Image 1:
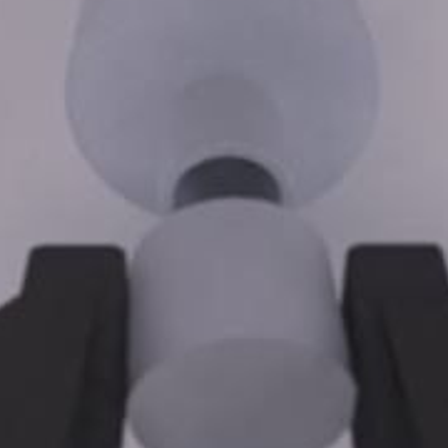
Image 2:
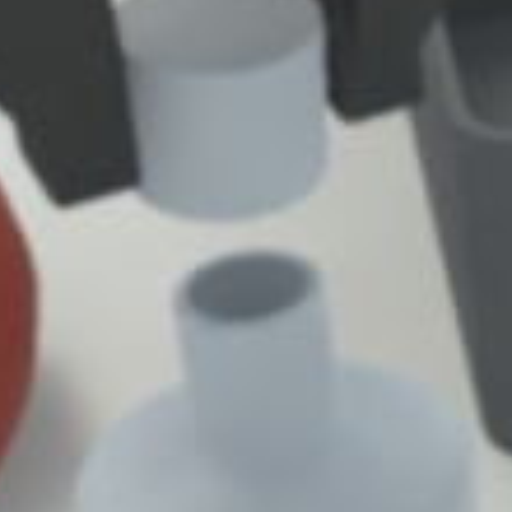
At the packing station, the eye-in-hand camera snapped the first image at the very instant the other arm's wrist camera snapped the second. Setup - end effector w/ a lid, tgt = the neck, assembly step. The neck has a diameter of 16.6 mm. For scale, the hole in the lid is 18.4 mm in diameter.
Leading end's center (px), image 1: (229, 271)
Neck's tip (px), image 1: (227, 202)
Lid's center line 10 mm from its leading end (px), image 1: (236, 342)
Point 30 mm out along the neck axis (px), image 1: (234, 384)
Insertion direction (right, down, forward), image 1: [-0.02, -0.58, 0.82]
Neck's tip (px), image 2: (247, 287)
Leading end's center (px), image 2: (226, 165)
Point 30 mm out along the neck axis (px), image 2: (212, 42)
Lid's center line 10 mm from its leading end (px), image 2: (221, 86)
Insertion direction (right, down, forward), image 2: [0.06, 0.86, 0.50]
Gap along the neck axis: 14.7 mm
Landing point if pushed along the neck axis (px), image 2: (243, 281)
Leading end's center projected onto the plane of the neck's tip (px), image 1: (226, 193)
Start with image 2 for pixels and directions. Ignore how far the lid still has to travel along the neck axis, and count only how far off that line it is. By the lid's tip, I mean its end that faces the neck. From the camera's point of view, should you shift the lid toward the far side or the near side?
The near side
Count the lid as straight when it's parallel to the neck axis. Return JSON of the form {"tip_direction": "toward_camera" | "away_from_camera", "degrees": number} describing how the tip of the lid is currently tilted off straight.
{"tip_direction": "away_from_camera", "degrees": 5}
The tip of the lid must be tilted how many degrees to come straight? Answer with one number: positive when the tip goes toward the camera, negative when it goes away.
+5°
